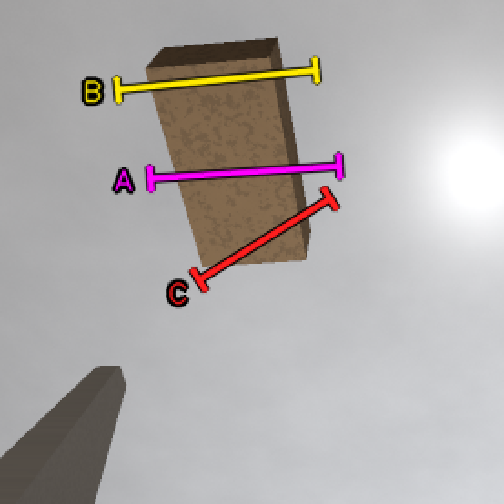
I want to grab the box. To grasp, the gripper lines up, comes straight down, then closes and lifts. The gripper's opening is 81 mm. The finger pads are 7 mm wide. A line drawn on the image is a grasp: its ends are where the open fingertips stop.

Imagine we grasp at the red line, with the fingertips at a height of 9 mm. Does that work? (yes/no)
no
